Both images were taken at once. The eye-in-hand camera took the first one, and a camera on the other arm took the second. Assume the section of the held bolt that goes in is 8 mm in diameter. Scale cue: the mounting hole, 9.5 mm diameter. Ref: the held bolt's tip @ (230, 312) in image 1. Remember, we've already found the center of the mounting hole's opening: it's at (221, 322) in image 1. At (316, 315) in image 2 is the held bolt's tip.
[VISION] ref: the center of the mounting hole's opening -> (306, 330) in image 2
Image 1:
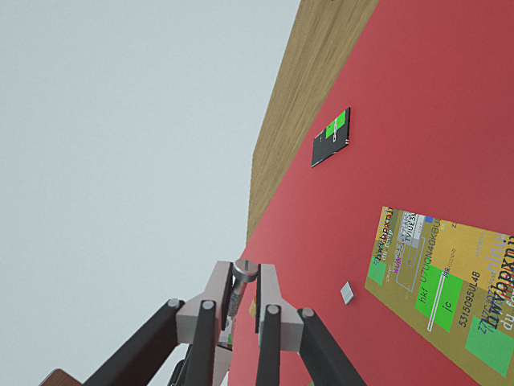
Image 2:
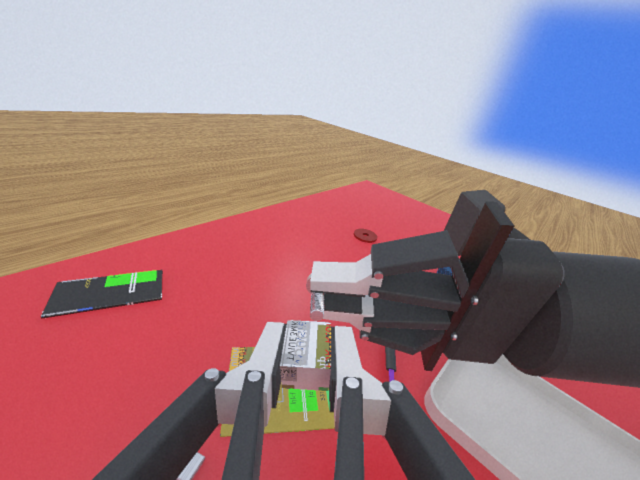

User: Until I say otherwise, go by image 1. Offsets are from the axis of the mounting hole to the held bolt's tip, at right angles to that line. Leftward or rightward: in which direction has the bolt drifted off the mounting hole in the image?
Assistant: Rightward
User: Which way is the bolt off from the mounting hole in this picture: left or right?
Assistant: right
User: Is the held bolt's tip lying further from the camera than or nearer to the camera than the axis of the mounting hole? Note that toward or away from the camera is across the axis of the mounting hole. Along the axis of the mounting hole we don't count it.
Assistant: nearer
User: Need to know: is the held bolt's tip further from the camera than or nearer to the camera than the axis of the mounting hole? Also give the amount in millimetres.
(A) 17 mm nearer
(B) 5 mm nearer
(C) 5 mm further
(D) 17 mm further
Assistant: B
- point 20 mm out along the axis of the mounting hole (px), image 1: (224, 296)
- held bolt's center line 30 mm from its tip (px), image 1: (244, 271)
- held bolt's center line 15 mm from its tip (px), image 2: (317, 298)
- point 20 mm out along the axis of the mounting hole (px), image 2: (308, 299)
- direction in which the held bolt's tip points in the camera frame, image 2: [-0.03, 0.42, -0.91]
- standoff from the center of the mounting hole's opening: 13 mm
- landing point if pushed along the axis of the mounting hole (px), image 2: (315, 337)
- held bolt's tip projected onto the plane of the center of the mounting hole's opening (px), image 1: (228, 329)
